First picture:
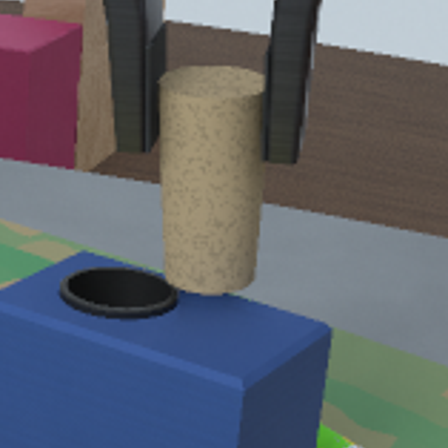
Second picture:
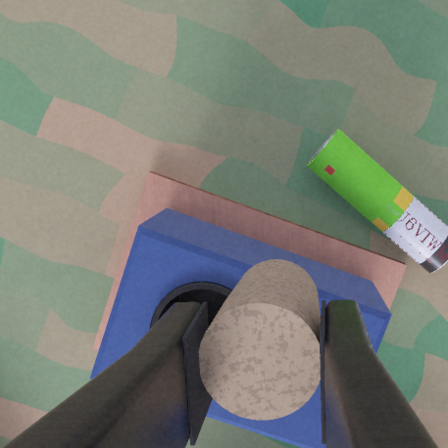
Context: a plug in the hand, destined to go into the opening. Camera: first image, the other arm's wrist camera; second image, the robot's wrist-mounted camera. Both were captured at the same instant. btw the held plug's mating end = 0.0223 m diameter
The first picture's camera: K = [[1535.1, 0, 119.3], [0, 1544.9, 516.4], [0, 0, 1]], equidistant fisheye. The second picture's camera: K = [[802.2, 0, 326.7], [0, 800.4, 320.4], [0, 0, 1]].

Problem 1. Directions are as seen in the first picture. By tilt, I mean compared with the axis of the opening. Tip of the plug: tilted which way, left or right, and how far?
4° to the right
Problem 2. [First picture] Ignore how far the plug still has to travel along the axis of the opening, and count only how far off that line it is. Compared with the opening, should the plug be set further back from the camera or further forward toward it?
Further forward
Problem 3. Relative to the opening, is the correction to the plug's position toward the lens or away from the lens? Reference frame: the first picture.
Toward the lens
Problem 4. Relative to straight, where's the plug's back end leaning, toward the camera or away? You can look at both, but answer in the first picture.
It's leaning toward the camera.
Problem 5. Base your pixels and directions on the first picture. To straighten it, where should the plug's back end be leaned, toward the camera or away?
It should be leaned away from the camera.
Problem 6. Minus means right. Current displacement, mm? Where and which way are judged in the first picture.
-20 mm
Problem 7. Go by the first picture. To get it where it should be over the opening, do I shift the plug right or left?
left
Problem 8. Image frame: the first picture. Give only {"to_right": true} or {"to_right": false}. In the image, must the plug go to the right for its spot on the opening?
{"to_right": false}
